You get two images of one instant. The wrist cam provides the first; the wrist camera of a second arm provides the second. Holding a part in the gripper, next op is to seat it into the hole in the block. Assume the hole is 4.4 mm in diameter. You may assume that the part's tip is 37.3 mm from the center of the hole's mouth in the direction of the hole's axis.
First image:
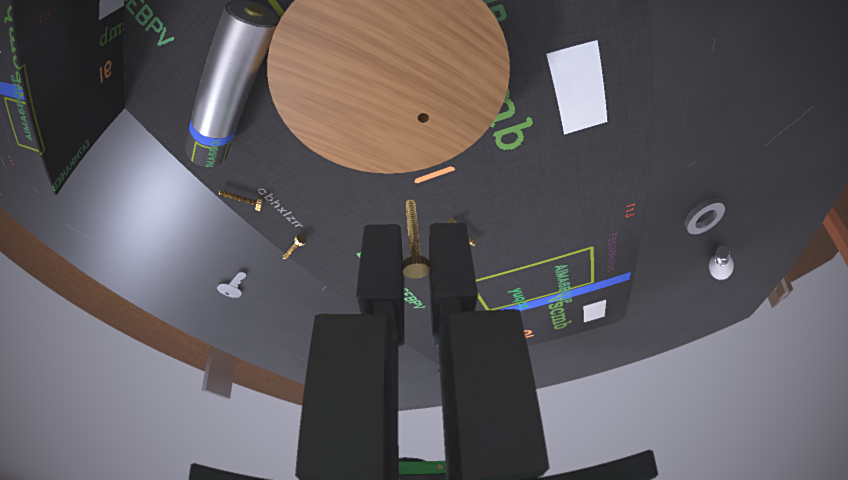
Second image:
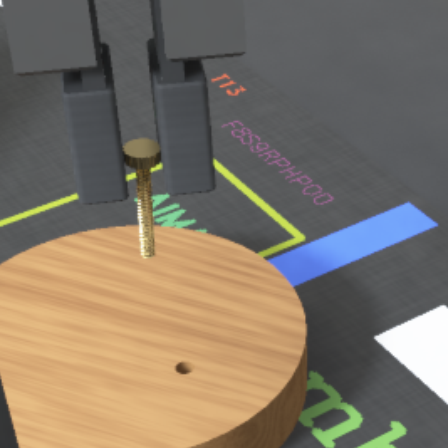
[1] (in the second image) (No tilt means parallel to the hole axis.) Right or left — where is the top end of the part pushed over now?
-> It is pushed over to the right.

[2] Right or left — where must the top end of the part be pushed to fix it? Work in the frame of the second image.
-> It must be pushed to the left.

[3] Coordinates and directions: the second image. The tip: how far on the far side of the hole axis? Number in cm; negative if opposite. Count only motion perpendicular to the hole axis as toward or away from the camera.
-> -0.7

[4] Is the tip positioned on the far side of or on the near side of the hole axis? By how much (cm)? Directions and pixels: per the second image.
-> Near side, 0.7 cm

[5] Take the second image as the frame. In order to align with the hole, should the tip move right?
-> Yes

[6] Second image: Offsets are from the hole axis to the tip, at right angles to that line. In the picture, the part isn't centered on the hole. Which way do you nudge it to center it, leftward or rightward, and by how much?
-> Rightward, 5 mm

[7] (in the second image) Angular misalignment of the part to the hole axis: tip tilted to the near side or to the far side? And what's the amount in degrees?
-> Near side, 0.3°
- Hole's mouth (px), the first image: (423, 117)
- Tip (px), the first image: (410, 202)
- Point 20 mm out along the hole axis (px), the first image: (425, 150)
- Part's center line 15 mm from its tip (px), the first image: (413, 241)
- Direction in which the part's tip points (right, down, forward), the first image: [-0.09, -0.79, 0.61]
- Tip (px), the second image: (148, 254)
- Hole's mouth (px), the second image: (184, 367)
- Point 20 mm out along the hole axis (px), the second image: (177, 298)
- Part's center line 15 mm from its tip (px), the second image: (144, 192)
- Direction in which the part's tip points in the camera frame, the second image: [-0.05, 0.73, 0.68]
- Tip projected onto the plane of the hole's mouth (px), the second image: (164, 390)
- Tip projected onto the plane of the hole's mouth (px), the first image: (409, 132)

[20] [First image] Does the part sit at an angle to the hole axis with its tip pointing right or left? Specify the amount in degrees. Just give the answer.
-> Left, 2.8°

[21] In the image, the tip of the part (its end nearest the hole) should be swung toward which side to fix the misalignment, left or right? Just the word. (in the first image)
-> right
